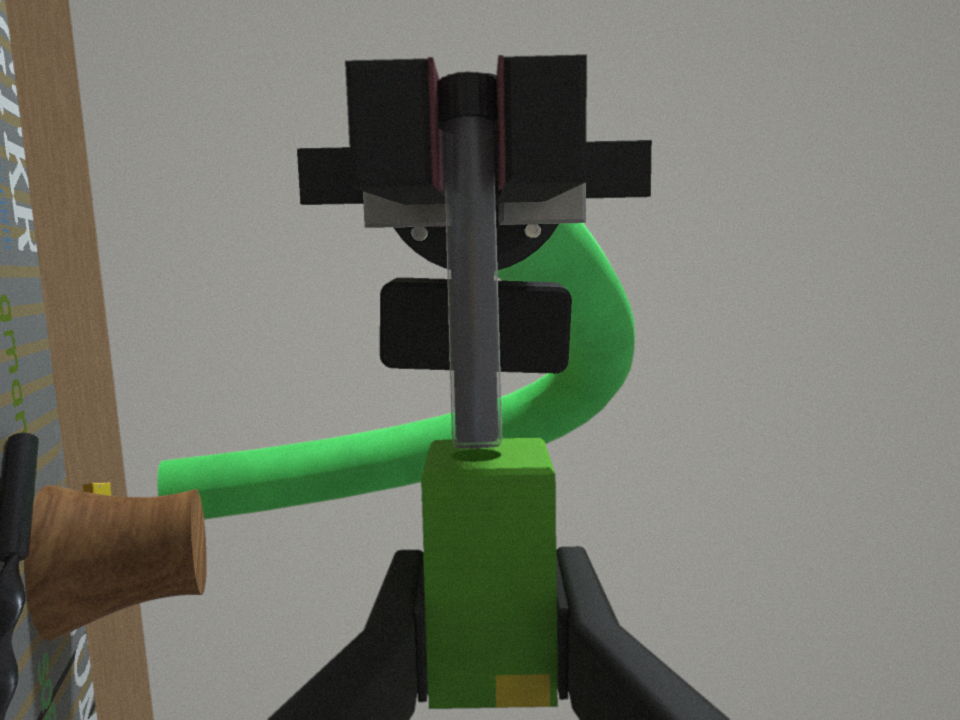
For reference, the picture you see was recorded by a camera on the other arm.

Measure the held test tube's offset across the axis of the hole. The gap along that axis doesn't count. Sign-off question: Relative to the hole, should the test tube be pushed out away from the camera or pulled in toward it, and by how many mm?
Out away from the camera, 11.1 mm
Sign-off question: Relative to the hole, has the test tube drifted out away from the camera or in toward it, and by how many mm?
In toward the camera, 11.1 mm
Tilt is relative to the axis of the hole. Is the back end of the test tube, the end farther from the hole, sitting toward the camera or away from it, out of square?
Away from it
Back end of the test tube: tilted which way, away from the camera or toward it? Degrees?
Away from the camera, 9°
